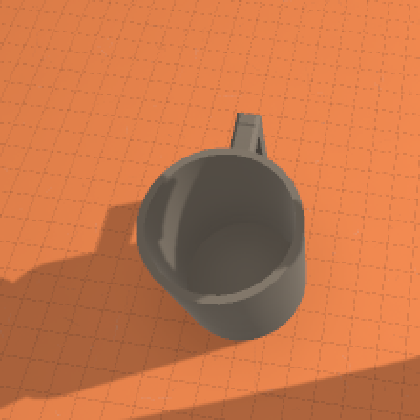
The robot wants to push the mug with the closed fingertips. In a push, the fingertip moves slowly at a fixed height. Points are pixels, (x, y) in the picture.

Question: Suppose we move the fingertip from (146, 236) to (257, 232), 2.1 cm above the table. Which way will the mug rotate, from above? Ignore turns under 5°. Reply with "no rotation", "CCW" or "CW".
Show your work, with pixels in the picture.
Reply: In the picture, it goes mostly right.
The center of mass is at (238, 245). Projected to the push's height, it's at (242, 256).
The push's line passes above the center of mass.
Pushing right, above the center of mass, turns it clockwise.
Answer: CW
